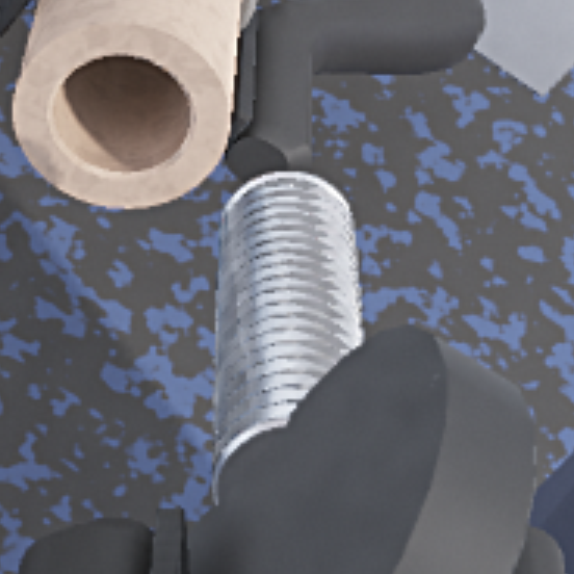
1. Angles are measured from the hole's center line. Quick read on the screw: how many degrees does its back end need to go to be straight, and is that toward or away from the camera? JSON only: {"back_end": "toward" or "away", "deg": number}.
{"back_end": "away", "deg": 5}
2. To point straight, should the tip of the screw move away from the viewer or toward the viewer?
toward
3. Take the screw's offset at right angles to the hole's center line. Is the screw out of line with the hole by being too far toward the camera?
No
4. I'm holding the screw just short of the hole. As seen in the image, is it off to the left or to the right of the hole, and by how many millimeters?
To the right, 13.1 mm
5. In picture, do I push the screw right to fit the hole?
No
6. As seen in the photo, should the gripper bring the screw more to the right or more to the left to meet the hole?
It should bring it more to the left.
